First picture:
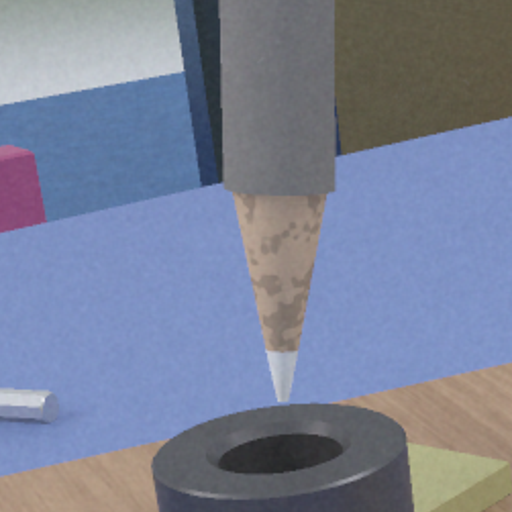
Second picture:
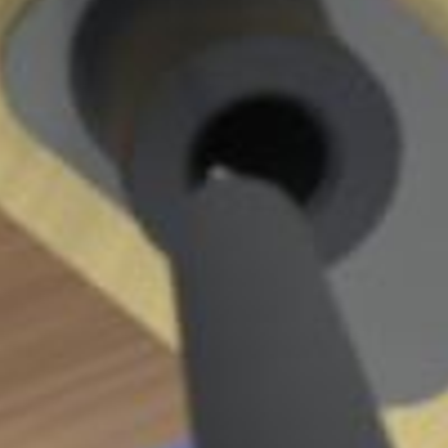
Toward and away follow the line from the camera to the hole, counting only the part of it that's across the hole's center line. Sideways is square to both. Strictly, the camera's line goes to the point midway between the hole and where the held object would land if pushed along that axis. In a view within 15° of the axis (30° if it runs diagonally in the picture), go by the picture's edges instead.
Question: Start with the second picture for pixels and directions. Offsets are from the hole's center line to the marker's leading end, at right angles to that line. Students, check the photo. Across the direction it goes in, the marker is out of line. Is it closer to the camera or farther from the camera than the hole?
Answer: Closer
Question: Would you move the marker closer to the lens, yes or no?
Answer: No
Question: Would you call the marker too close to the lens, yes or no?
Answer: Yes
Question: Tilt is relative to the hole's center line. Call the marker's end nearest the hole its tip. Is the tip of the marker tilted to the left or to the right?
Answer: The tip is tilted to the right.
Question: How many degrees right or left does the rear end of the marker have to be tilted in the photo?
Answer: 3° right.
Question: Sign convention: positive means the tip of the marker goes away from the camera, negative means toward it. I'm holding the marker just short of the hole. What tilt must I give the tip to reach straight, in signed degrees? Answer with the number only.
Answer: -9
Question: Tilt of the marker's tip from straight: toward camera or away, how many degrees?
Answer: Away, 9°
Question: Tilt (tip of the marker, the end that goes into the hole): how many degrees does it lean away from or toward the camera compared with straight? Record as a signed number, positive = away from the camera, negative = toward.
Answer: 9°
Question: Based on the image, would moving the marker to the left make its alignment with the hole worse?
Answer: Yes
